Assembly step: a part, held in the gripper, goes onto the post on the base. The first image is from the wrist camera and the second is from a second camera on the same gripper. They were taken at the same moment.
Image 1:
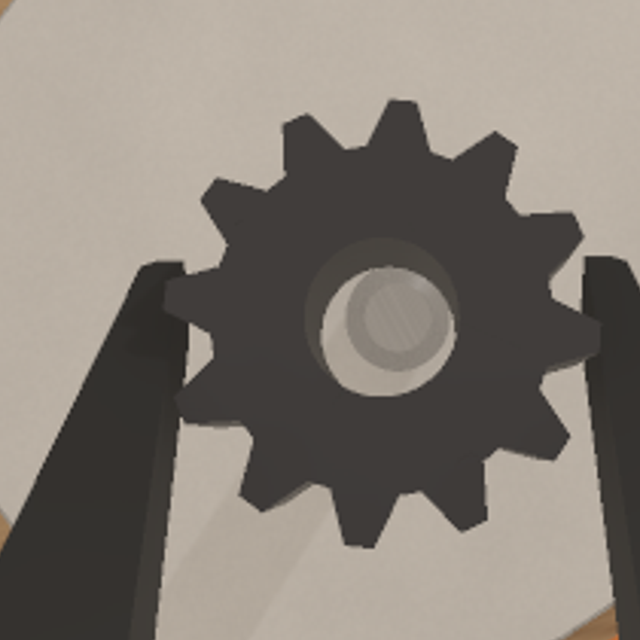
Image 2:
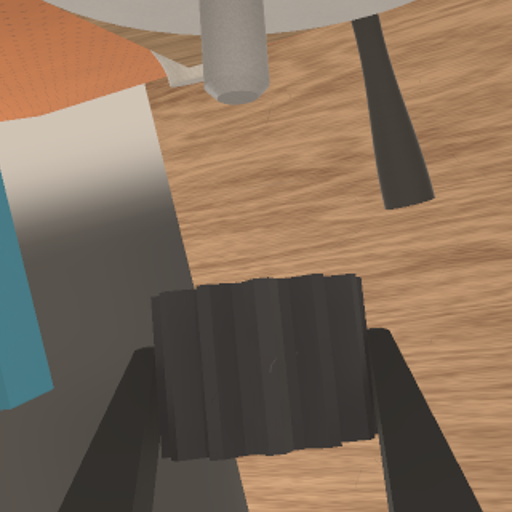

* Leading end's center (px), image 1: [388, 334]
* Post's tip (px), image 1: [397, 317]
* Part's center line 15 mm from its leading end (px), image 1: [384, 323]
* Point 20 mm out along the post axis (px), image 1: [398, 316]
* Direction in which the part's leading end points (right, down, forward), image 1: [0.00, 0.29, 0.96]
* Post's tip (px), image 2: [237, 97]
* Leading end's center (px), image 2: [256, 287]
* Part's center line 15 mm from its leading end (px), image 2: [266, 387]
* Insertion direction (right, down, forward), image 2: [-0.08, -0.96, 0.28]
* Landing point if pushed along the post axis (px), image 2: [242, 94]
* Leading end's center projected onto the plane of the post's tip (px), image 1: [389, 332]
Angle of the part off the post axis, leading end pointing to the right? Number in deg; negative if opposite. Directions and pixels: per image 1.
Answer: 1.1
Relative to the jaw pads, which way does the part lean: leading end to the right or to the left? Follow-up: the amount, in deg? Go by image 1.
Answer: 1.2° right
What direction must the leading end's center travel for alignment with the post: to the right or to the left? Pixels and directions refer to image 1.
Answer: Right
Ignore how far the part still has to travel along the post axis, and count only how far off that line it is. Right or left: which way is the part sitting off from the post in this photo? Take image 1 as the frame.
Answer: left
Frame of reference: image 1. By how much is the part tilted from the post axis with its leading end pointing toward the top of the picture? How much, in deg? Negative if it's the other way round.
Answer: -3.7
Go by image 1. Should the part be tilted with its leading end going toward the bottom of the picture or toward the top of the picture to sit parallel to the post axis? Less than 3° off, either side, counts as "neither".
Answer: Up
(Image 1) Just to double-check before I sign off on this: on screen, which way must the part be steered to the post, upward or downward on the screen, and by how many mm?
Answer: Upward, 1.5 mm
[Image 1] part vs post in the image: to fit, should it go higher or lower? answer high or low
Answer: high
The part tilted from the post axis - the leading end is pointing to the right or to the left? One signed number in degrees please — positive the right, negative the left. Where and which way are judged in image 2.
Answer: -1.3
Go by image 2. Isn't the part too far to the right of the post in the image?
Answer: Yes
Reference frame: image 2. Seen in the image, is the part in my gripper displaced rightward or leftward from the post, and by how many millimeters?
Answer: Rightward, 0.8 mm
